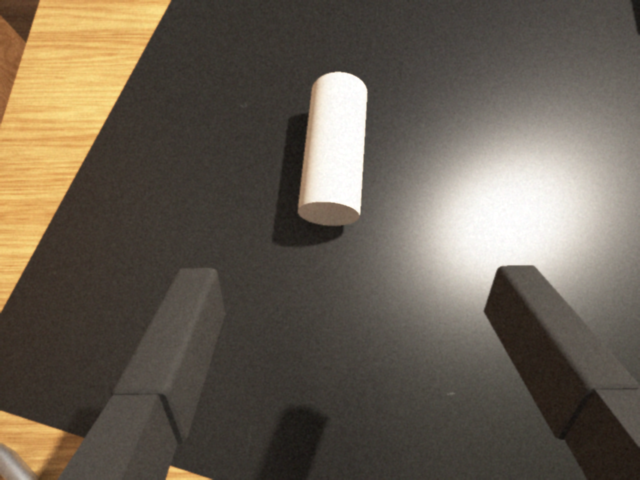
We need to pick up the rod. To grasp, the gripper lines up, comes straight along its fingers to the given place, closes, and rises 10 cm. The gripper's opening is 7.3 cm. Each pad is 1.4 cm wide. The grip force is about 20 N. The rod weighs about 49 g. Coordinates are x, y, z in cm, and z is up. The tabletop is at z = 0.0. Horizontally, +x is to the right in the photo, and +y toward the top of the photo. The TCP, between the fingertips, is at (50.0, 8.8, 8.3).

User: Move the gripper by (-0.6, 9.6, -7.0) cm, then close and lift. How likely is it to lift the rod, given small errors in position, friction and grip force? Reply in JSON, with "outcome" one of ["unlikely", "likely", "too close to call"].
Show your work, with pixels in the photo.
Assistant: Open fingertips: (259, 137) and (394, 136)
Their height above the table: 1.3 cm
Way in: clear.
The fingers overlap it by 3.6 cm from their tips.
Width at the pads: 3.1 cm
Once gripped, the pads press on it head-on.
Weight: about 49 g
Center of mass: (334, 150)
The pads can hold that.
Answer: {"outcome": "likely"}

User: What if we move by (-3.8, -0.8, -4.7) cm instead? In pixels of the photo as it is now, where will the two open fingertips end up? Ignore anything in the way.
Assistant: (154, 334) and (340, 332)

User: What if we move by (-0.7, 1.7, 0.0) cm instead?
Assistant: (202, 233) and (455, 231)

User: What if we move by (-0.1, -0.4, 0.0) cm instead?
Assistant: (218, 309) and (489, 306)

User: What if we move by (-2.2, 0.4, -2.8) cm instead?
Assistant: (181, 295) and (388, 293)

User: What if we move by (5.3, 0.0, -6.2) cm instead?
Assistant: (379, 317) and (545, 315)

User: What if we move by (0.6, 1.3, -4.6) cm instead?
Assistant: (269, 280) and (449, 278)

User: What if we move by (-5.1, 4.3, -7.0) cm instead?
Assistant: (164, 229) and (311, 228)

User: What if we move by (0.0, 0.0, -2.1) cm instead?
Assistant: (238, 303) and (460, 301)
